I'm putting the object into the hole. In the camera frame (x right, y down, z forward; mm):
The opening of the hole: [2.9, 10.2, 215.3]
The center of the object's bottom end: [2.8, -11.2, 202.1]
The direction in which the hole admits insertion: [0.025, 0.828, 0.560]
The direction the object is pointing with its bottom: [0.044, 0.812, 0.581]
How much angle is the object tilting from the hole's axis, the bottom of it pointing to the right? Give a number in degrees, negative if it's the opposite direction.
1
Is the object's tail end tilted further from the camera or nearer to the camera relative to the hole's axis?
Nearer
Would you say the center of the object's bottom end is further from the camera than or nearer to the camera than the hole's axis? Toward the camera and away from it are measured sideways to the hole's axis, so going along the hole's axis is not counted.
Further
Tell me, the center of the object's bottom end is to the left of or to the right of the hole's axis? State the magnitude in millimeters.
Right, 0.6 mm
